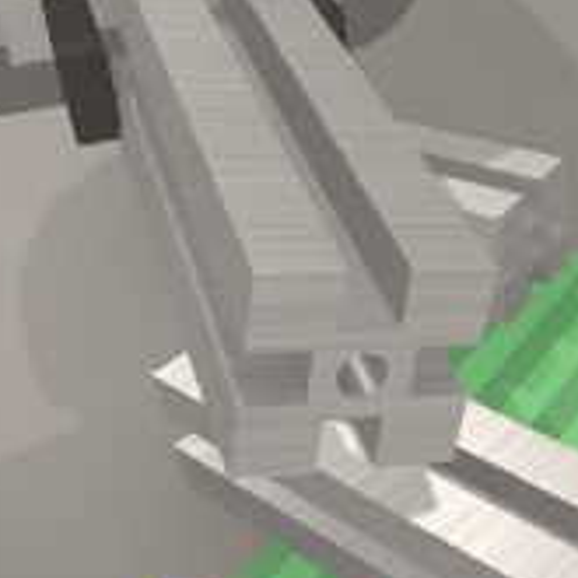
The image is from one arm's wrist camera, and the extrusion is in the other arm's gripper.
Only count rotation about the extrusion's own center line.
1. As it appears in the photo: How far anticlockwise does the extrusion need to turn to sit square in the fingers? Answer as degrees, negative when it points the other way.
13
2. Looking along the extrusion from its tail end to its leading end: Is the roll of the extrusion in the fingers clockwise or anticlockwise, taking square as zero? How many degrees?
13° anticlockwise
